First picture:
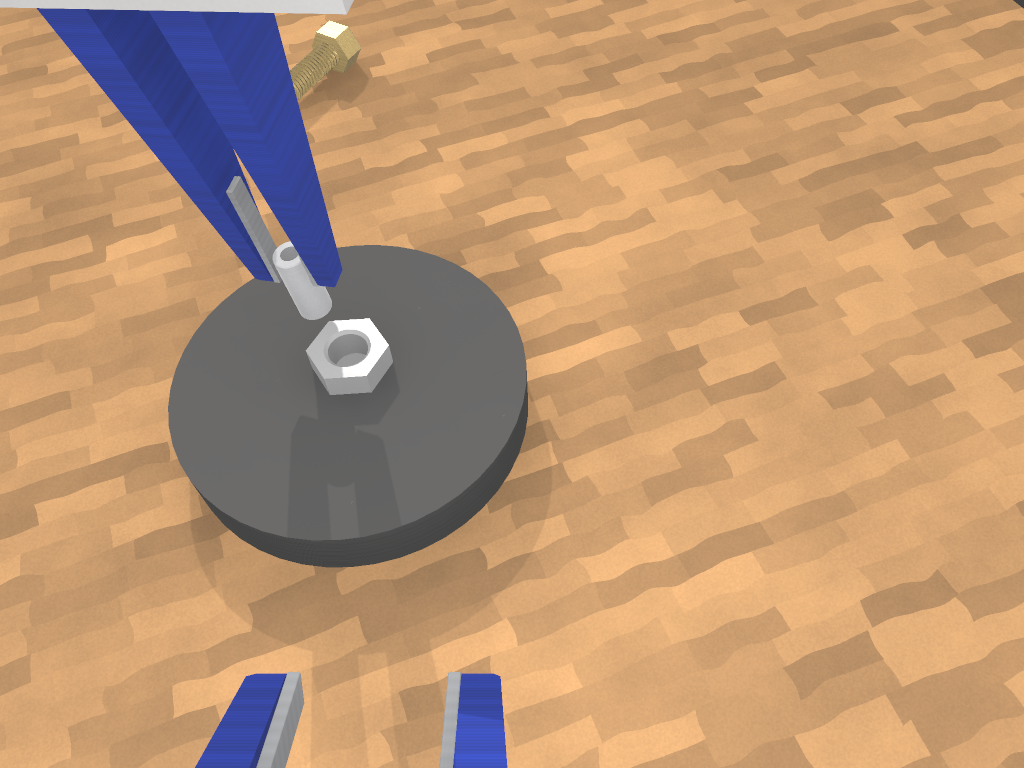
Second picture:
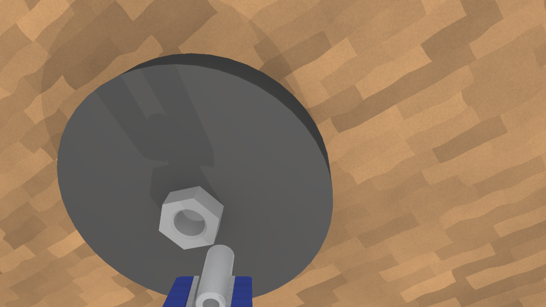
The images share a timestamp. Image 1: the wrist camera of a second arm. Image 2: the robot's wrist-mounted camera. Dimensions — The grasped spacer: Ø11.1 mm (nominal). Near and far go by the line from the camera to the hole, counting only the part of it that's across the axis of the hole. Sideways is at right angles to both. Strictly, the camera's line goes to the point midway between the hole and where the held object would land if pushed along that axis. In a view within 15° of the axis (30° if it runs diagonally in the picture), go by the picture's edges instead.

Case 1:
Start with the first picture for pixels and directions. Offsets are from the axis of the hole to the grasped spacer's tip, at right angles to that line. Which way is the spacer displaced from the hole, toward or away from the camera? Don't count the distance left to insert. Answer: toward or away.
away
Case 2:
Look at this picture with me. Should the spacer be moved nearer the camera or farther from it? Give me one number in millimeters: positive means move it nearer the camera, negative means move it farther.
+16.7 mm
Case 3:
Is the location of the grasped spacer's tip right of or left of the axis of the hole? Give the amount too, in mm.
5.4 mm left
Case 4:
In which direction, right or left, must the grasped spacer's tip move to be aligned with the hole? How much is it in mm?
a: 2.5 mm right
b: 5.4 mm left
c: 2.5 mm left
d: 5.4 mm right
d
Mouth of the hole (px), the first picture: [347, 347]
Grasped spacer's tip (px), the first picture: [315, 306]
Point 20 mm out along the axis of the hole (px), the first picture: [334, 308]
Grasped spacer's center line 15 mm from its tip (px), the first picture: [301, 276]
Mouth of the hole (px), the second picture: [188, 224]
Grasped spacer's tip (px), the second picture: [220, 255]
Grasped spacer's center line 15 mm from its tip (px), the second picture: [215, 282]
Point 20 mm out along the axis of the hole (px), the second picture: [172, 258]
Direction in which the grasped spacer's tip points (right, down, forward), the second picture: [0.00, -0.41, 0.91]
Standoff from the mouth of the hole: 4.9 mm
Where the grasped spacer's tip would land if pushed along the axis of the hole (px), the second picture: [223, 247]
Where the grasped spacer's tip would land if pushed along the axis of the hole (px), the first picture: [319, 316]
